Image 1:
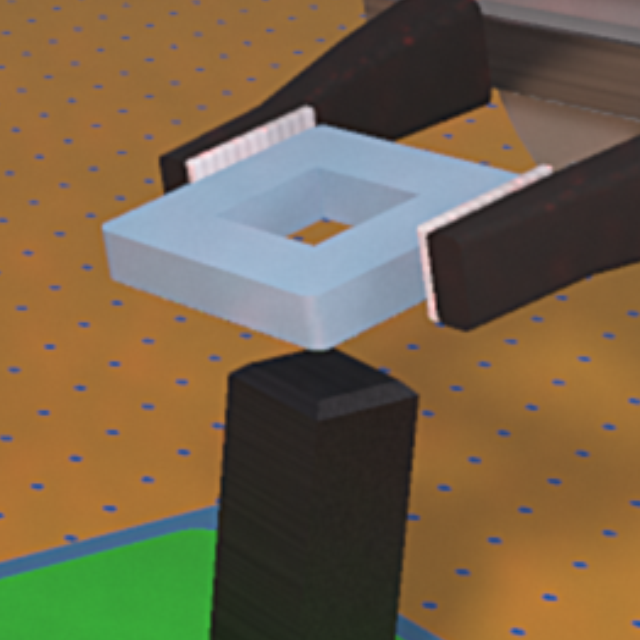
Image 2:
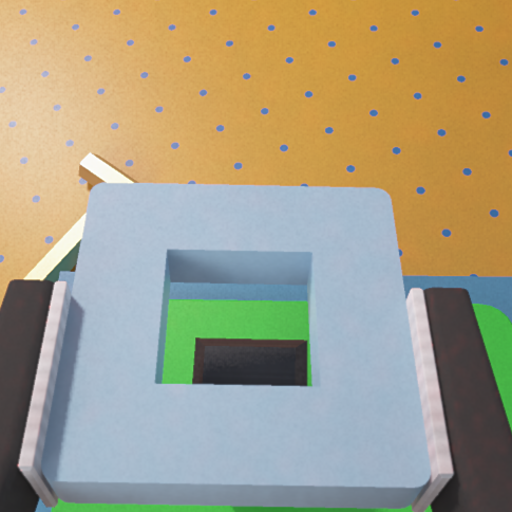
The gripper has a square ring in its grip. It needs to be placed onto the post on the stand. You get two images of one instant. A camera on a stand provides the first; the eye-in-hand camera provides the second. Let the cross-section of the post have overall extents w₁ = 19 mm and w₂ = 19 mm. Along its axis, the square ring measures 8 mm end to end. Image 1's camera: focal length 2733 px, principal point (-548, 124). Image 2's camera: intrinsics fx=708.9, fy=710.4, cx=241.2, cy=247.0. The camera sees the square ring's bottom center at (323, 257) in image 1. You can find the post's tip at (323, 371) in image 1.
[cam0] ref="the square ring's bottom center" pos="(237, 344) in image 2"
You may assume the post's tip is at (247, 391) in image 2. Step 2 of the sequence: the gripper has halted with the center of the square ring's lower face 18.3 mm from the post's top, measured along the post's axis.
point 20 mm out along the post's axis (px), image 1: (334, 243)
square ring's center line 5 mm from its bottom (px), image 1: (318, 226)
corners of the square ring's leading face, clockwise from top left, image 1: (104, 278), (325, 173), (554, 235), (320, 354)
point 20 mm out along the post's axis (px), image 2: (237, 355)
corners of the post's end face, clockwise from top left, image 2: (204, 345), (295, 347), (294, 441), (198, 437)
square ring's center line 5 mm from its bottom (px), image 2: (238, 326)
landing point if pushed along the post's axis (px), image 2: (247, 378)
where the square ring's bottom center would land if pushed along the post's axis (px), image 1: (313, 374)
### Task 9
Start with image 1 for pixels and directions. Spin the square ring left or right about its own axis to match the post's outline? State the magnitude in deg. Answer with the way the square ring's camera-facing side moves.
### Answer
2° left
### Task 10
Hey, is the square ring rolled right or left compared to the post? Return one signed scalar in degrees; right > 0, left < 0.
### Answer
2
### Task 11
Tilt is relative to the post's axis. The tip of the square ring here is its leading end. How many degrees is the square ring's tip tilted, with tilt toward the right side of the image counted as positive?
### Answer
12°
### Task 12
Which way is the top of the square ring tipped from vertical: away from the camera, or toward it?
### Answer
toward
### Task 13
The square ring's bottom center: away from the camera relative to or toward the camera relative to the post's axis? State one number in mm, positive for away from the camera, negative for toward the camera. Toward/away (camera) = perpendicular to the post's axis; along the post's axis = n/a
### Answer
-2
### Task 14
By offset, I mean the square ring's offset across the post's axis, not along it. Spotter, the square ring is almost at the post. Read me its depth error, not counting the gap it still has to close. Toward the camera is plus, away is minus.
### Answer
+2 mm
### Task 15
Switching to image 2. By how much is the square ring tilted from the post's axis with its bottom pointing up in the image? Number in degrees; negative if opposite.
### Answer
-11
